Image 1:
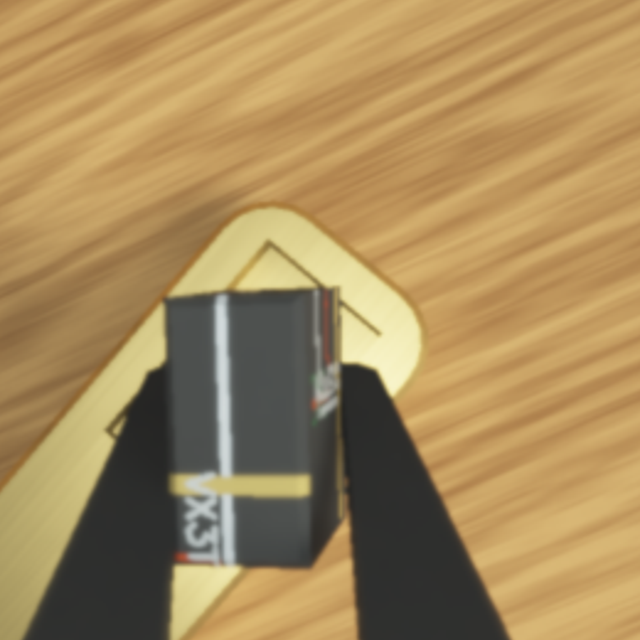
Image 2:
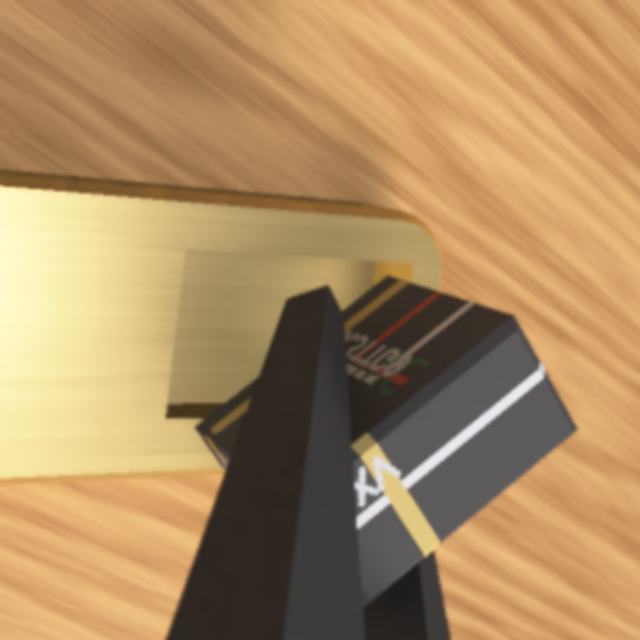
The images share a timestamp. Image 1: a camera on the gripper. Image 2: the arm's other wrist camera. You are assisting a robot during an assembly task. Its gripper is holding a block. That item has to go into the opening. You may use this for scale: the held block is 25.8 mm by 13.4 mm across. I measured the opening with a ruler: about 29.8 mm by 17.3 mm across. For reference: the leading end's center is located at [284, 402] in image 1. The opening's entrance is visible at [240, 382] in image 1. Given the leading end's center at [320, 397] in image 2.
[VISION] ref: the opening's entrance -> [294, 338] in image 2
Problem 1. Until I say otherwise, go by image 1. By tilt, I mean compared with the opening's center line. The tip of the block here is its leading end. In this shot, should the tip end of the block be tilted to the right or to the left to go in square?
It should be tilted to the left.

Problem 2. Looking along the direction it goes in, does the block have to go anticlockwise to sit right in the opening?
No

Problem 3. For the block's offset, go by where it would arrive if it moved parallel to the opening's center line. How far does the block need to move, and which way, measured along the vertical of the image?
2.5 mm toward the top

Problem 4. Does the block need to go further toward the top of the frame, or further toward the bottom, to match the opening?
Further toward the top

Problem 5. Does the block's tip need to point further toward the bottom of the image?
Yes

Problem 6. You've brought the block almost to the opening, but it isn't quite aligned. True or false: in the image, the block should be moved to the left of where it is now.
True

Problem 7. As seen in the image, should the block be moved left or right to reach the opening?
Left
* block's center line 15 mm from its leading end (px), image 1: [258, 419]
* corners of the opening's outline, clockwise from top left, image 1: [268, 237], [383, 333], [213, 528], [103, 430]
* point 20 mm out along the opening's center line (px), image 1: [227, 371]
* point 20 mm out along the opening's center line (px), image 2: [418, 381]
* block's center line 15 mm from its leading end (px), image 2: [385, 433]
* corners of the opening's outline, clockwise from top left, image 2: [185, 249], [414, 263], [390, 414], [164, 419]
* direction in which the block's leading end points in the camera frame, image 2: [-0.34, -0.23, 0.91]
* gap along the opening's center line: 3.8 mm
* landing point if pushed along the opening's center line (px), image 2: [299, 388]
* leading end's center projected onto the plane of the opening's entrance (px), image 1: [285, 403]
